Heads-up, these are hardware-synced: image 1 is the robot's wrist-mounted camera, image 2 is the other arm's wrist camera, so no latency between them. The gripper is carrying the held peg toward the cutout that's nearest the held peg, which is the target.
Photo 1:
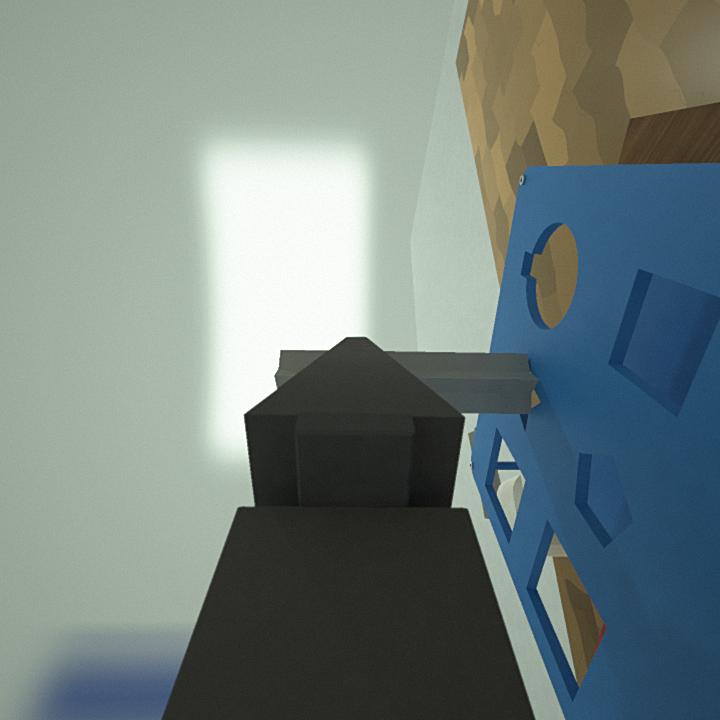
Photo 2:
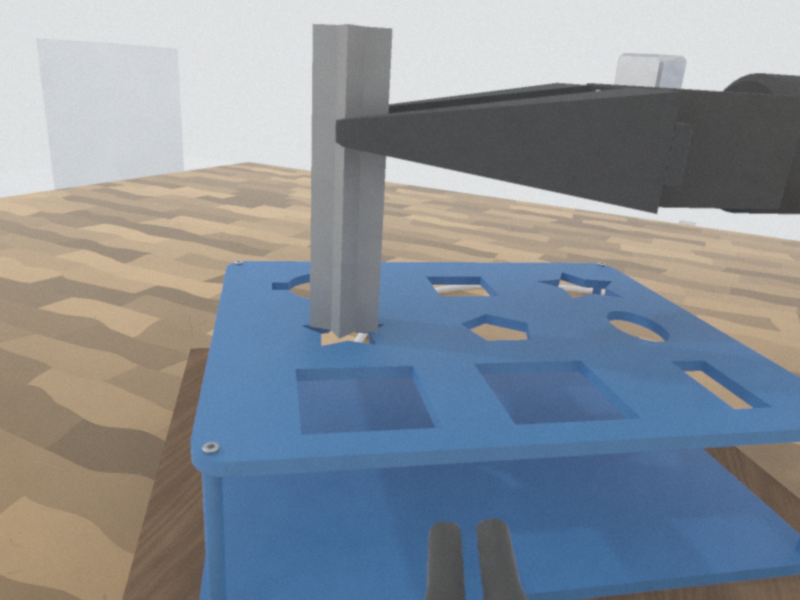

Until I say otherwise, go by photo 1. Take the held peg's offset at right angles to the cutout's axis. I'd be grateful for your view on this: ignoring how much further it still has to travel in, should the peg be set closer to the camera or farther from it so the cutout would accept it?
farther

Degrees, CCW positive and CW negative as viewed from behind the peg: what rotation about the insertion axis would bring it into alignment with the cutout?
-19.9°

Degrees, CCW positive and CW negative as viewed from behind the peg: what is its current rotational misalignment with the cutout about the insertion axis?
19.9°

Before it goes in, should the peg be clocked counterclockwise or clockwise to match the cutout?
clockwise

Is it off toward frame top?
Yes

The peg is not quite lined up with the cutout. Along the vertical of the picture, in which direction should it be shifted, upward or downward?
Downward

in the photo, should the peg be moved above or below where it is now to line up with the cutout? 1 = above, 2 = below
2
